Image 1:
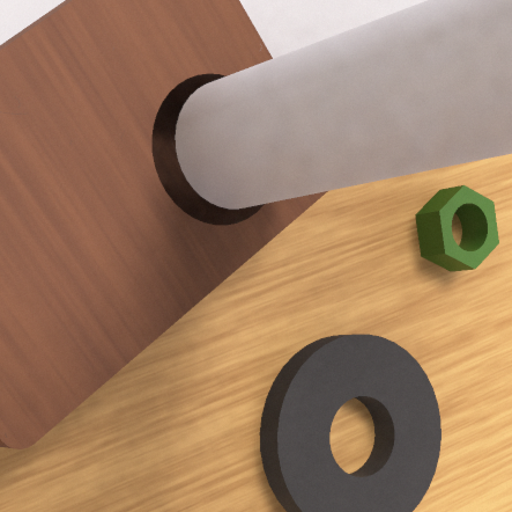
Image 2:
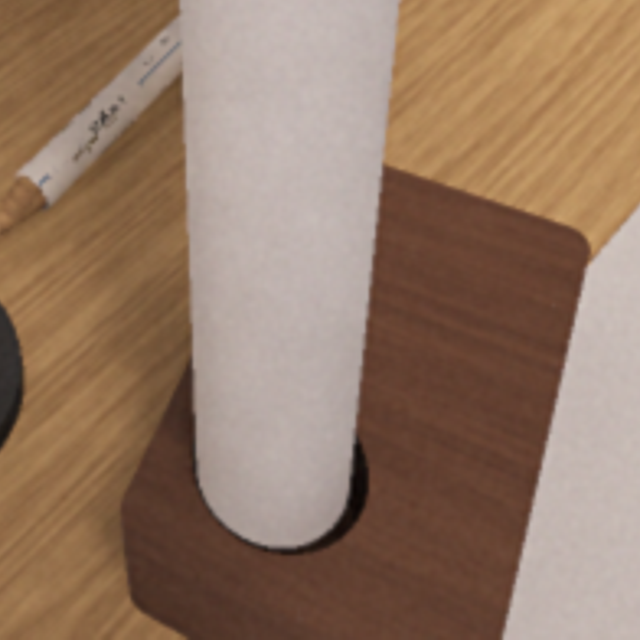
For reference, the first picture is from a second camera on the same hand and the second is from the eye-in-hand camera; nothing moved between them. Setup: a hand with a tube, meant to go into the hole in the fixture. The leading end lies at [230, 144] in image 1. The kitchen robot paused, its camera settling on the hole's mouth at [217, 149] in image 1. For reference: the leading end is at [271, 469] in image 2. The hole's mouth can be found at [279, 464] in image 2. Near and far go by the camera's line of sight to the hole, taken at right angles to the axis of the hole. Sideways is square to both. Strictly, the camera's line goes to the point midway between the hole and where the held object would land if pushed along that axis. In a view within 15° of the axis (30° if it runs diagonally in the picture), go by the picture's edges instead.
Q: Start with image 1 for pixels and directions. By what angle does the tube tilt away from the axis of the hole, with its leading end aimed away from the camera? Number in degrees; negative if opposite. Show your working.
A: If it were straight, the tube would be seen about 33° from end-on
It's seen about 32° from end-on
Its back end leans 33 - 32 = 1° closer to the camera, so its leading end points farther from the camera
Answer: 1
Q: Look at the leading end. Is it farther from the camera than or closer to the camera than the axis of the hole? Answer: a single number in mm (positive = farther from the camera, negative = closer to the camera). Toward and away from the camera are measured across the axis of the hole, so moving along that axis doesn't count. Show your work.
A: Image 1: leading end at [230, 144], hole at [217, 149]
Image 2: leading end at [271, 469], hole at [279, 464]
Let g be the gap along the axis, d the offset away from image 1's camera, and s the offset downward in image 1
s ≈ -0.2 mm
In image 1 it looks 2.5 mm out along the axis: 0.53 g + 0.85 d = 2.5
In image 2 it looks -0.9 mm out along the axis: 0.47 g - 0.71 d + 0.52 s = -0.9
Solving: g = 1.4 mm, d = 2.1 mm
Answer: 2.1
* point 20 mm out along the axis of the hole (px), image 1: [279, 131]
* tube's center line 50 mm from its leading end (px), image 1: [410, 93]
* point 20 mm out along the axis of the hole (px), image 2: [282, 391]
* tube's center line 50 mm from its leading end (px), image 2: [278, 266]
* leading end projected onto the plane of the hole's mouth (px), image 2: [271, 474]
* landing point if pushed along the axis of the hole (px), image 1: [227, 146]
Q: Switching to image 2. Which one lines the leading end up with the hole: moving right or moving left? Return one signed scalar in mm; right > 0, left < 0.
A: 1.1
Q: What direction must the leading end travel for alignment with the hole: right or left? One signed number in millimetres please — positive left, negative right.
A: -1.1
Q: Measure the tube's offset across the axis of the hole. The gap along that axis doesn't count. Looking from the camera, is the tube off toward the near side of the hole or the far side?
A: Near side
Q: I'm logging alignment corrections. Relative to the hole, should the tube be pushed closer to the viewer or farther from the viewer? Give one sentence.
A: It should be pushed farther from the viewer.
